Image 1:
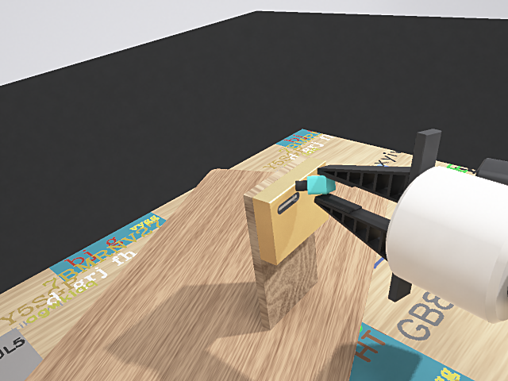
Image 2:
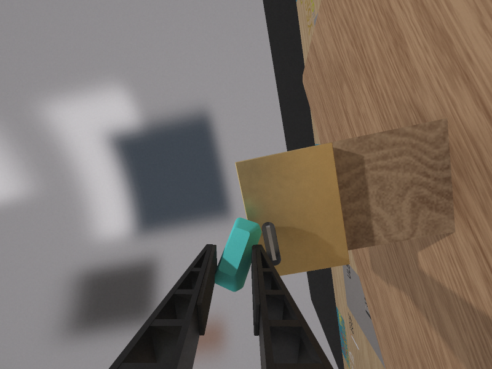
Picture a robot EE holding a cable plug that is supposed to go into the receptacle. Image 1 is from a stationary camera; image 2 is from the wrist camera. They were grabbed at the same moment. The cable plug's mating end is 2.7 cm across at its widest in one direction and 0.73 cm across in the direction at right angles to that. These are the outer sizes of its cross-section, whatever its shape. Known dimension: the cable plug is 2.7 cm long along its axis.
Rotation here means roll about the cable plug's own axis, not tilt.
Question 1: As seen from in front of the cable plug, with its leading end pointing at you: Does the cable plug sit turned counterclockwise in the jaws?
yes
